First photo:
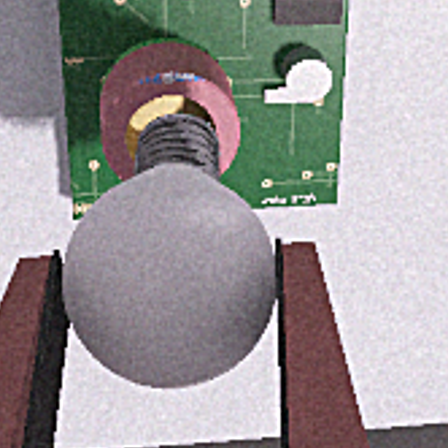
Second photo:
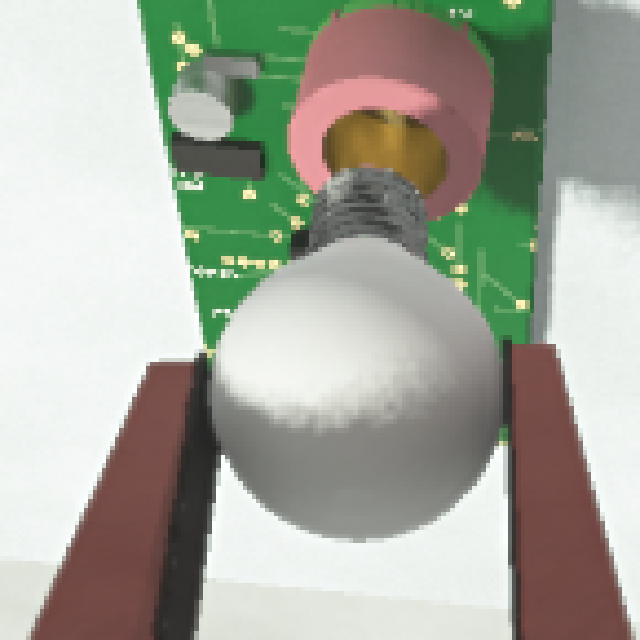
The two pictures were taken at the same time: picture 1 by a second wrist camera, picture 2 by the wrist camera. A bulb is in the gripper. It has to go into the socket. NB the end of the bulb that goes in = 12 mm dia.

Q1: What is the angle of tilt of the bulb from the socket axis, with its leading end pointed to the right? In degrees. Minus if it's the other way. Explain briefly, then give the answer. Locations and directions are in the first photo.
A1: Leading end at (178, 145)
30 mm back along its center line: (169, 294)
If it were straight, that would be at (197, 264)
The difference has a component of 33.5 px to the left
At about 8.29 px/mm, that's 33.5 / 8.29 = 4.0 mm
Its tail end leans asin(4.0 / 30) = 8° that way, so its leading end points to the right
Answer: 8
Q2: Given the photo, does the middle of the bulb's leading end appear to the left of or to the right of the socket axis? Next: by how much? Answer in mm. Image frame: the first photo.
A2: 0.9 mm right
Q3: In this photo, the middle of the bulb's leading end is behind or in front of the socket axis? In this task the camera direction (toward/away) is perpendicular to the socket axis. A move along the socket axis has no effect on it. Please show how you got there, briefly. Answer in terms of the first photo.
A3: The first photo: leading end at (178, 145), socket at (171, 137)
The second photo: leading end at (370, 211), socket at (384, 157)
Let g be the gap along the axis, d the offset away from the first photo's camera, and s the offset to the right in the first photo
s ≈ 0.9 mm
In the first photo it looks 1.3 mm out along the axis: 0.47 g + 0.88 d = 1.3
In the second photo it looks 5.6 mm out along the axis: 0.7 g - 0.68 d + 0.21 s = 5.6
Solving: g = 6.0 mm, d = -1.7 mm
Answer: in front
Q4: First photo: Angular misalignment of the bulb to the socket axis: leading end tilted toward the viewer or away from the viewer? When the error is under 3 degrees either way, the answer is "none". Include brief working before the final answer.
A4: Leading end at (178, 145)
30 mm back along its center line: (169, 294)
If it were straight, that would be at (197, 264)
The difference has a component of 27.6 px away from the viewer
At about 6.84 px/mm, that's 27.6 / 6.84 = 4.0 mm
Its tail end leans asin(4.0 / 30) = 8° that way, so its leading end points toward the viewer
Answer: toward
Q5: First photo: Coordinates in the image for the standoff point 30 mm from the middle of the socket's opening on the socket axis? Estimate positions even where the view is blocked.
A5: (188, 250)
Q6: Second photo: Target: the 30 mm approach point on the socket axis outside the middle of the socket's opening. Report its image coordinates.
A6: (338, 382)
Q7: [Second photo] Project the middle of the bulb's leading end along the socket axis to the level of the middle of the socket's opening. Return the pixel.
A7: (378, 170)
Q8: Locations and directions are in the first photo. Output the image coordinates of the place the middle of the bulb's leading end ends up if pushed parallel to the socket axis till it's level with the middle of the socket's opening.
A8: (175, 125)
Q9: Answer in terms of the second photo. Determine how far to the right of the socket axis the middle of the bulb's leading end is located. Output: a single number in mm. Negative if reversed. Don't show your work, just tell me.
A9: -0.4
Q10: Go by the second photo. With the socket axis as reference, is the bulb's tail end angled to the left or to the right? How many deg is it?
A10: 5 degrees right
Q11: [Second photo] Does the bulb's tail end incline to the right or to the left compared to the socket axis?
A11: right
